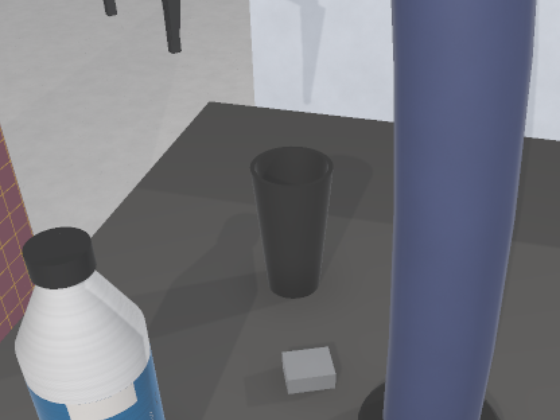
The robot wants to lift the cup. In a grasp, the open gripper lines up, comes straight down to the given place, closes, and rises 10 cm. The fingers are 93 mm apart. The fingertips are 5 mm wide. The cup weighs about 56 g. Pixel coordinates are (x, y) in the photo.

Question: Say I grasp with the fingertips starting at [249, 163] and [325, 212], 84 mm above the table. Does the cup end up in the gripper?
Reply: Yes
